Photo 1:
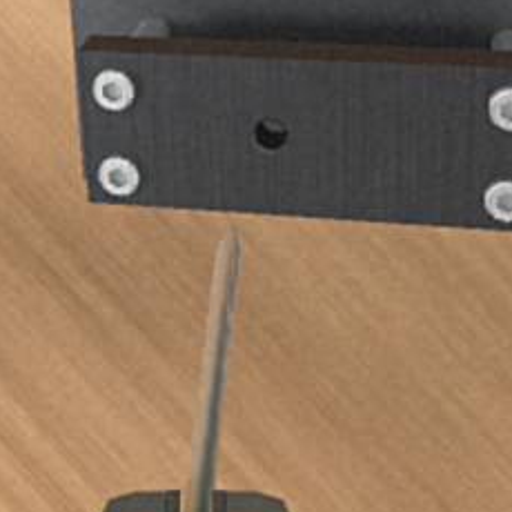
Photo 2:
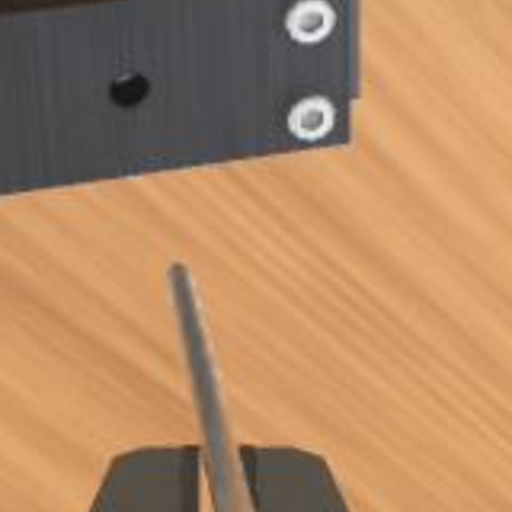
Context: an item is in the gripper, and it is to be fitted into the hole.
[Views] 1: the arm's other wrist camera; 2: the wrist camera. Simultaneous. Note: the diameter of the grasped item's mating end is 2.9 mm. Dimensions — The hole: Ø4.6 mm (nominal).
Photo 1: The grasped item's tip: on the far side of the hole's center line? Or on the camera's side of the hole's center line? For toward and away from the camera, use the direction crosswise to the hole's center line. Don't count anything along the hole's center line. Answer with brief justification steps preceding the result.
Photo 1: tip at [231, 225], hole at [269, 136]
Photo 2: tip at [175, 263], hole at [128, 92]
Let g be the gap along the axis, d the offset away from photo 1's camera, and s the offset to the right in photo 1
s ≈ -0.7 mm
In photo 1 it looks 11.6 mm out along the axis: 0.45 g + 0.9 d = 11.6
In photo 2 it looks 18.4 mm out along the axis: 0.52 g - 0.73 d - 0.44 s = 18.4
Solving: g = 31.1 mm, d = -2.6 mm
Answer: Camera's side

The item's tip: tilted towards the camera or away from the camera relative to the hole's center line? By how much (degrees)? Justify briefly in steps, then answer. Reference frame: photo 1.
If it were straight, the item would be seen about 31° from end-on
It's seen about 46° from end-on
Its tail end leans 46 - 31 = 15° away from the camera, so its tip points towards the camera
Answer: 15 deg towards

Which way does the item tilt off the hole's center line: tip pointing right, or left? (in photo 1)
Left
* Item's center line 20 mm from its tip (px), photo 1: [216, 358]
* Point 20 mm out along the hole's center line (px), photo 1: [246, 201]
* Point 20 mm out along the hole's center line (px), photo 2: [157, 182]
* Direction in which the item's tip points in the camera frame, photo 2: [-0.09, -0.10, 0.99]
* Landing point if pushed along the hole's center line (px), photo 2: [128, 111]
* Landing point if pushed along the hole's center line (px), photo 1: [270, 119]

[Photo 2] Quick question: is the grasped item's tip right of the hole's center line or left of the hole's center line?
Left

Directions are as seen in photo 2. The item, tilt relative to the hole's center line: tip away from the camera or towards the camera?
Away
